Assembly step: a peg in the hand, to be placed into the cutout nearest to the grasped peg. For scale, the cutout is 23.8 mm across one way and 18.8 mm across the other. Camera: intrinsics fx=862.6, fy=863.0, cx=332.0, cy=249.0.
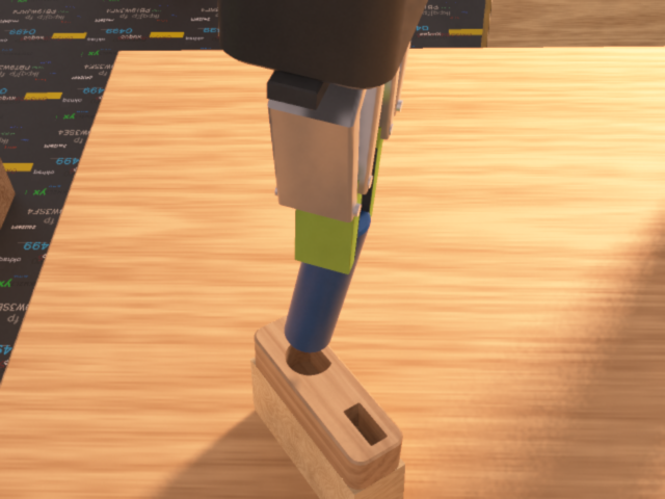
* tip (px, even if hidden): [307, 333]
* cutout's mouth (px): [309, 356]
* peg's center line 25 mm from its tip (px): [316, 303]
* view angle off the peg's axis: 34 deg
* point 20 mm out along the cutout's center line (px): [309, 329]
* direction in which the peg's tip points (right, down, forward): [-0.18, 0.61, 0.77]
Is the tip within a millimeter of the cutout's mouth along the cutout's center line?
no
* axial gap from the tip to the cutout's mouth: 18.3 mm
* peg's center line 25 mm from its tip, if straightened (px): [308, 297]
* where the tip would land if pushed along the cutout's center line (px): [307, 357]
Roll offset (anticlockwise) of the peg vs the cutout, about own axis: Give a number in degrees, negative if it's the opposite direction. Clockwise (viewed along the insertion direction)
+39
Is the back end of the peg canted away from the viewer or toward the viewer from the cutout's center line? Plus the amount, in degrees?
7 deg toward
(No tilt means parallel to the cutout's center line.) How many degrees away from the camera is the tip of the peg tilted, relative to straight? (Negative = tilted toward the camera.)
7°
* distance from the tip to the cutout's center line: 1.0 mm
